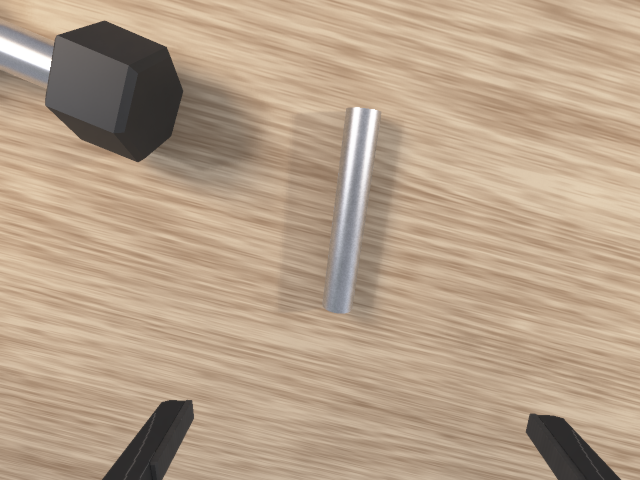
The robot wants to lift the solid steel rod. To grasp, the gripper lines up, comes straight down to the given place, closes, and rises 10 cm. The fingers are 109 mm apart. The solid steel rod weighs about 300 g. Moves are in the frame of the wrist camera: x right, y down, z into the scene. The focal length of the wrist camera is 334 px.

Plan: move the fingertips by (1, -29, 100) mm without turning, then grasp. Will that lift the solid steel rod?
No.
